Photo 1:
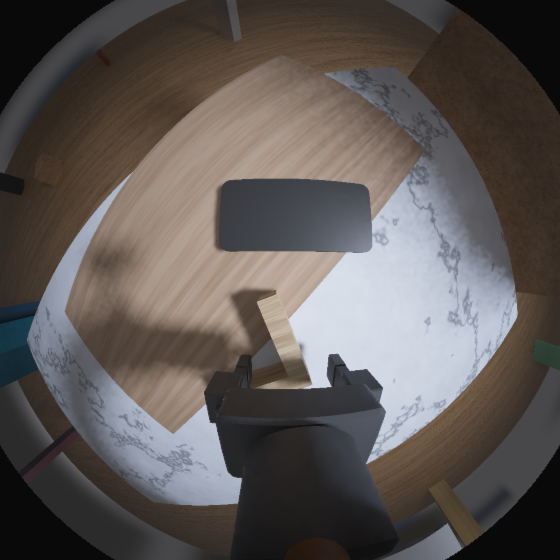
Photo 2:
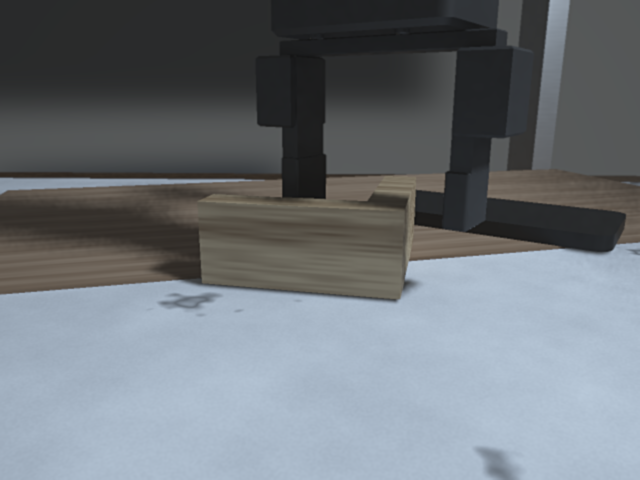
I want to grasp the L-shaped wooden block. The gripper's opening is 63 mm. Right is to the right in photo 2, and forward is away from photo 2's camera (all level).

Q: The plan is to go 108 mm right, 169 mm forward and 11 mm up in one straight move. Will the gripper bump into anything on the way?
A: No
